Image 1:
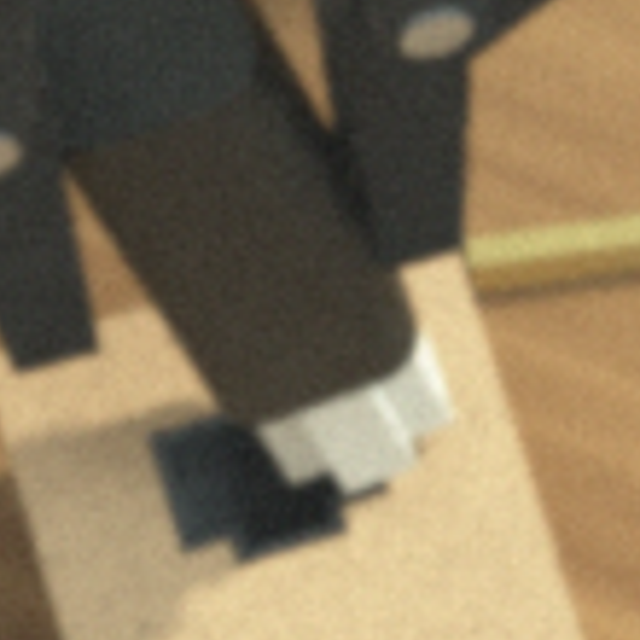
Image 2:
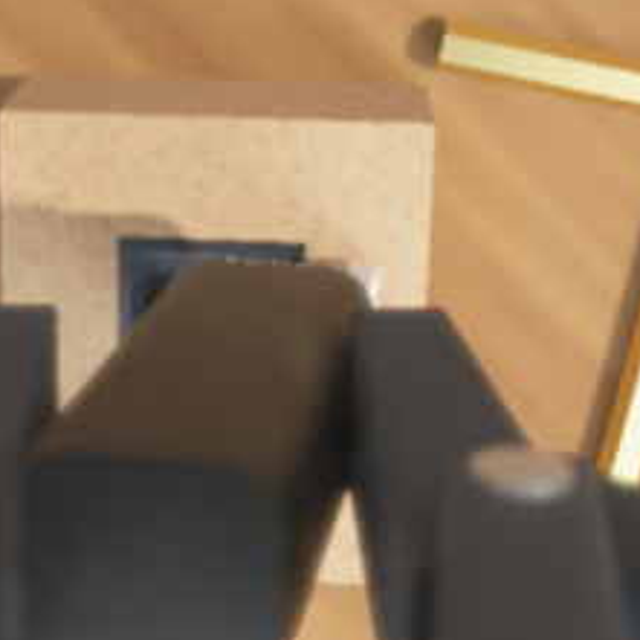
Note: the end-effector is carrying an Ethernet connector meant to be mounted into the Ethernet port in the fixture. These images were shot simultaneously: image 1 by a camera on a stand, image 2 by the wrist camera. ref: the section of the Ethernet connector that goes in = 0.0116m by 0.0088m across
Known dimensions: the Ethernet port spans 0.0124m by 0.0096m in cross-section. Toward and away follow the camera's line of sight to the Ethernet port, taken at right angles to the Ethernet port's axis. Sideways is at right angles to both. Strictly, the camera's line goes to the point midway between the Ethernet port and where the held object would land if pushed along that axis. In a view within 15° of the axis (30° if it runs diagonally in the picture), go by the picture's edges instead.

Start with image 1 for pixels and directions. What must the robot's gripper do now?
Swing the Ethernet connector's back end 7 degrees right, pivoting on its leading end. Shift the Ethernet connector 7 mm left. Then slide it straight in.
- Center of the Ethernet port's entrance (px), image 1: (267, 462)
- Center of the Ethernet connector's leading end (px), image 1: (361, 413)
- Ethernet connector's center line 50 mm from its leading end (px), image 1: (158, 80)
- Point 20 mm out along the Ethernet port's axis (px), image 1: (223, 332)
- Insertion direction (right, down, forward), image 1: [-0.01, 0.44, 0.90]
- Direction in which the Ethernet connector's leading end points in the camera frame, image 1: [0.11, 0.43, 0.90]
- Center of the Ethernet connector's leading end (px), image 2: (300, 305)
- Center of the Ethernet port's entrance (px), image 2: (210, 298)
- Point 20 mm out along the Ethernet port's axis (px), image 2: (191, 379)
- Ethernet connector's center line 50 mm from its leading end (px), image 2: (166, 541)
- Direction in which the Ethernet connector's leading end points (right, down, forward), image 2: [0.18, -0.28, 0.94]
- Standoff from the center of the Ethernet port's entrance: 2 mm
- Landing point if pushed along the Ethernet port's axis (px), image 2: (301, 297)
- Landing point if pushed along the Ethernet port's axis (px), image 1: (365, 427)
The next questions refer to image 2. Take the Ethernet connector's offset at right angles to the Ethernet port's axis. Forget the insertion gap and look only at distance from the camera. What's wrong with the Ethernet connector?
Too close to the camera.
